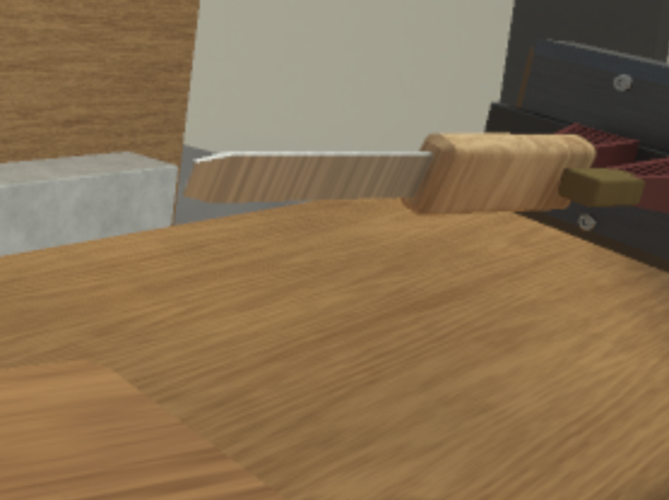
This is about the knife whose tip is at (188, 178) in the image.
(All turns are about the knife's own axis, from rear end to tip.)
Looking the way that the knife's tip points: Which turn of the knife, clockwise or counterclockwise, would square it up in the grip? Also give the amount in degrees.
Clockwise, 14°
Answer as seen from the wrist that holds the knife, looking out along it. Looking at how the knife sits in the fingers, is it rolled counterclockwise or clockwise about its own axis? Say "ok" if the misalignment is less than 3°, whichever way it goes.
Counterclockwise
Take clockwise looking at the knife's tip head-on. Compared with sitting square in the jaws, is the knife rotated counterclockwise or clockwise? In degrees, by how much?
Clockwise, 14°
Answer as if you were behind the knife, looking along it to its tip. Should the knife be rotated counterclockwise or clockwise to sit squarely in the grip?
Clockwise
